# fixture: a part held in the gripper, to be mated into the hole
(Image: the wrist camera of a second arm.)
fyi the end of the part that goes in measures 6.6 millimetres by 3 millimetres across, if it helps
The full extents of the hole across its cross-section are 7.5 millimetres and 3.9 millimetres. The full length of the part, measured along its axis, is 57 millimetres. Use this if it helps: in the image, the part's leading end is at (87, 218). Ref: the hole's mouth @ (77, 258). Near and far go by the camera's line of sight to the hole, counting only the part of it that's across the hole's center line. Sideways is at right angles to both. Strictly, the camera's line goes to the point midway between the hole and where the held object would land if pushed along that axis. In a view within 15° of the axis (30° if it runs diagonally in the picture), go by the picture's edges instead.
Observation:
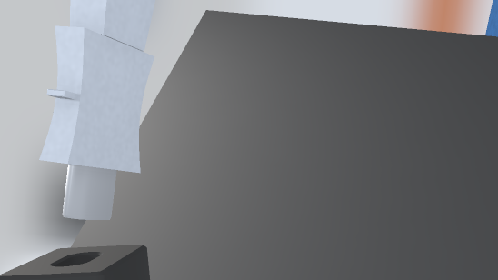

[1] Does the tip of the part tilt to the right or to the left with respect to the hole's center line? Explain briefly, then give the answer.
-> Tip at (87, 218)
20 mm back along its center line: (107, 46)
If it were straight, that would be at (67, 41)
The difference has a component of 40.4 px to the right
At about 9.41 px/mm, that's 40.4 / 9.41 = 4.3 mm
Its tail end leans asin(4.3 / 20) = 12° that way, so its tip points to the left
=> left

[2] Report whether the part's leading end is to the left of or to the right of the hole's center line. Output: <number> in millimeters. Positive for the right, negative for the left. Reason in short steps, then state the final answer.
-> Tip at (87, 218), hole at (77, 258)
Gap along the axis ≈ 4.9 mm
Pushed straight in, it lands at (91, 259)
Its miss has a component of 14.4 px to the right
Scale that way ≈ 9.14 px/mm
Offset = 14.4 / 9.14 = 1.6 mm
=> 1.6

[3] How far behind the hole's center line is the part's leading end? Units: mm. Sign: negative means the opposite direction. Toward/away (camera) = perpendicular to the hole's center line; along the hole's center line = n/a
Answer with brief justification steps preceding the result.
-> Tip at (87, 218), hole at (77, 258)
Gap along the axis ≈ 4.9 mm
Pushed straight in, it lands at (91, 259)
Its miss has a component of 2.2 px toward the viewer
Scale that way ≈ 1.55 px/mm
Offset = 2.2 / 1.55 = 1.4 mm
=> -1.4

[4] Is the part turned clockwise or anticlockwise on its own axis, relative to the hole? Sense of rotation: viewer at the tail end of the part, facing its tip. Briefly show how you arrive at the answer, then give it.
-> Across its tip, its midline runs from (76, 216) to (97, 220)
Matched to the hole, that would run from (74, 216) to (99, 220)
So it's rolled about 18° clockwise
=> clockwise
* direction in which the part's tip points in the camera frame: [-0.13, 0.99, 0.03]
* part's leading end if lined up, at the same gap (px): (72, 218)
